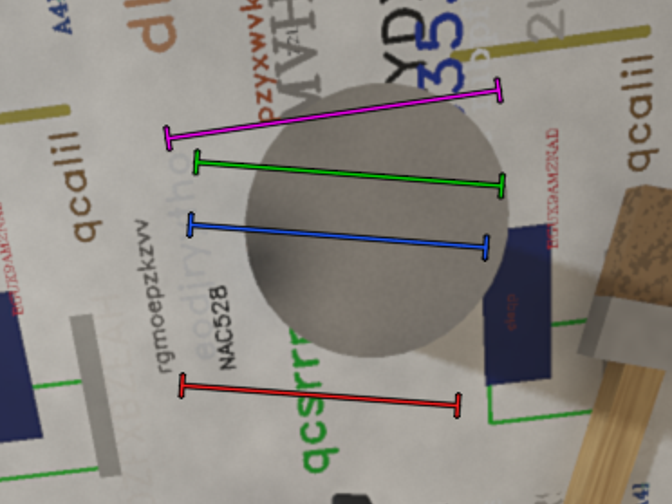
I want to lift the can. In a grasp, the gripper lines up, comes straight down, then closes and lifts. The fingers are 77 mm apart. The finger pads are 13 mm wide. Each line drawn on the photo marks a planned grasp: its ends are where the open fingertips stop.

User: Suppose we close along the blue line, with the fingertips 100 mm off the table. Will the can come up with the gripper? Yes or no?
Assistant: Yes
